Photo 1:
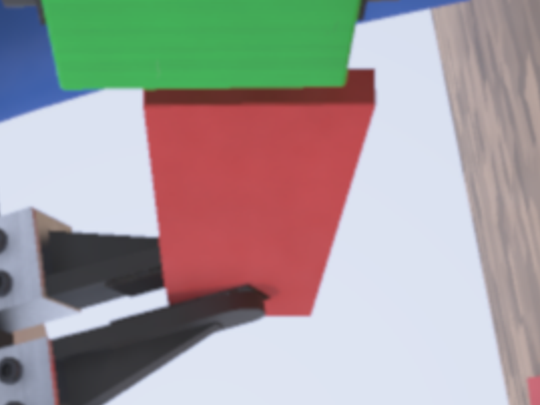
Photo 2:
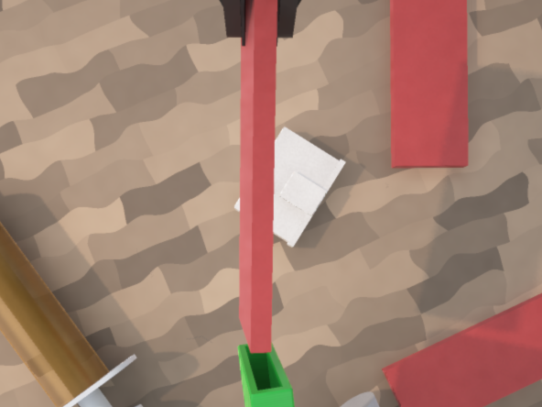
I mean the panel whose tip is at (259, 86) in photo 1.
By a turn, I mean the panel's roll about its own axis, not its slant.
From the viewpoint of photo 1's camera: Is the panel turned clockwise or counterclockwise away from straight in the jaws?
Clockwise
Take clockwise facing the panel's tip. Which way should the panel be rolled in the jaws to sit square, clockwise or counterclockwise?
Counterclockwise
